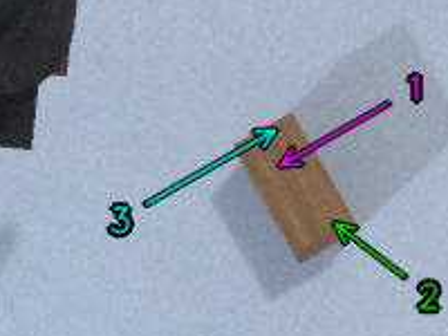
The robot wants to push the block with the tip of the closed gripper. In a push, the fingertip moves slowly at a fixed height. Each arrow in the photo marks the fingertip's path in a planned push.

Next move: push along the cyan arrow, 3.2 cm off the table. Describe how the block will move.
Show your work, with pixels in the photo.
The push goes from (146, 204) to (274, 130).
In the photo, it goes mostly right.
The center of mass is at (295, 190). Projected to the push's height, it's at (294, 184).
The push's line passes above the center of mass.
Pushing right, above the center of mass, turns it clockwise.
Answer: It slides, and turns clockwise by about 30° (seen from above).
